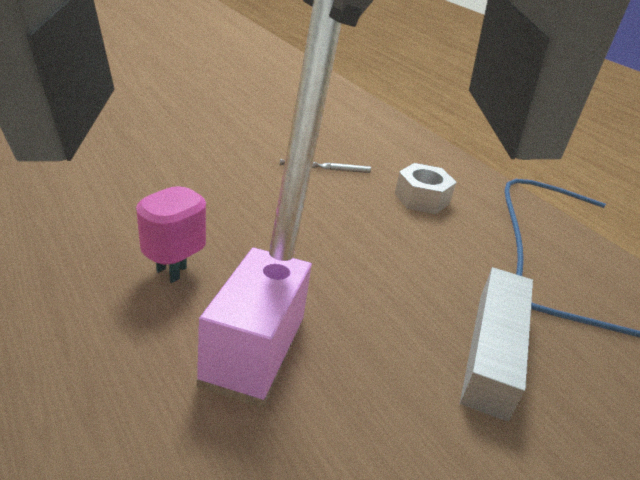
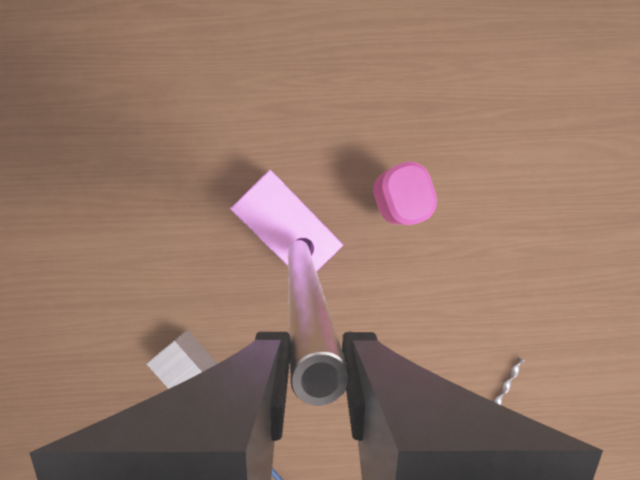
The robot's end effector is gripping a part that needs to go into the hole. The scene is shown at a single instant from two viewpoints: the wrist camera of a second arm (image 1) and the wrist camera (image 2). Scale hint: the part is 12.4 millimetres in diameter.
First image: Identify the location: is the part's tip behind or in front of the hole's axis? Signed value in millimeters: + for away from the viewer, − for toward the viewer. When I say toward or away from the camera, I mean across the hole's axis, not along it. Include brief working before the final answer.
Tip at (281, 254), hole at (276, 271)
Gap along the axis ≈ 12.8 mm
Pushed straight in, it lands at (278, 275)
Its miss has a component of 3.7 px toward the viewer
Scale that way ≈ 1.14 px/mm
Offset = 3.7 / 1.14 = 3.2 mm
So: -3.2
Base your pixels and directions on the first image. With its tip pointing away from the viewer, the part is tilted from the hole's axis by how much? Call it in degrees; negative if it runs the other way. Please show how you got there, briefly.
Tip at (281, 254)
50 mm back along its center line: (299, 159)
If it were straight, that would be at (292, 159)
The difference has a component of 1.6 px away from the viewer
At about 0.88 px/mm, that's 1.6 / 0.88 = 1.8 mm
Its back end leans asin(1.8 / 50) = 2° that way, so its tip points toward the viewer
So: -2
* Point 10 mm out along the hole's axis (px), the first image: (278, 255)
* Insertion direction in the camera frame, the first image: [-0.14, 0.85, 0.51]
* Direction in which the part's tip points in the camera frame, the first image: [-0.20, 0.86, 0.48]
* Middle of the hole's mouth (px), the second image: (303, 248)
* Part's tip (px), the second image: (298, 250)
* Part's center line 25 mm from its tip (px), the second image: (300, 261)
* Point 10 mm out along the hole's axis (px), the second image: (303, 250)
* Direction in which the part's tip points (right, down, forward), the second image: [-0.10, -0.18, 0.98]
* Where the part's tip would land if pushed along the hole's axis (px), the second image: (297, 247)
